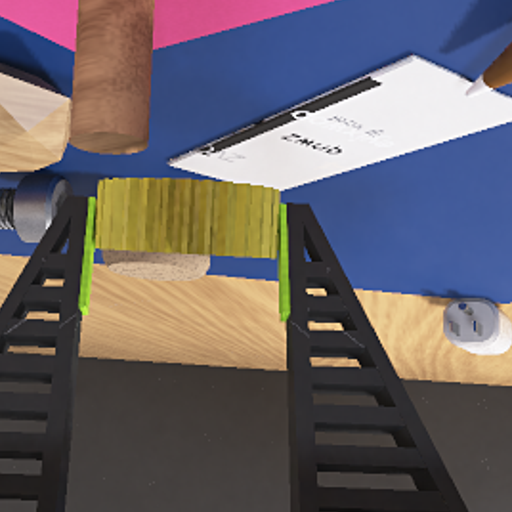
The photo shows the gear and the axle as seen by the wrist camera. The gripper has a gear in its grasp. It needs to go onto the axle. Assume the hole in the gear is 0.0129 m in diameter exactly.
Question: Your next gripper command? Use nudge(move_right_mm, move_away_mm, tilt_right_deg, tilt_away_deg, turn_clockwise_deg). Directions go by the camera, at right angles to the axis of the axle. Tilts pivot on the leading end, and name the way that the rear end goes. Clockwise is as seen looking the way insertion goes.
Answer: nudge(-13.4, -8.6, 1, -8, 0)
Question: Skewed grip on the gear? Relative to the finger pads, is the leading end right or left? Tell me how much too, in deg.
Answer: right, 1 degree
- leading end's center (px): (188, 187)
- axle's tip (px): (108, 143)
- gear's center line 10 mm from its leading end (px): (185, 246)
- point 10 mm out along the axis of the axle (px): (105, 205)
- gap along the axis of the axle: 4.6 mm
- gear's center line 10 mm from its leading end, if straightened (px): (186, 245)
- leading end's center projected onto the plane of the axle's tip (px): (189, 161)
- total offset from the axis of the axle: 16.0 mm
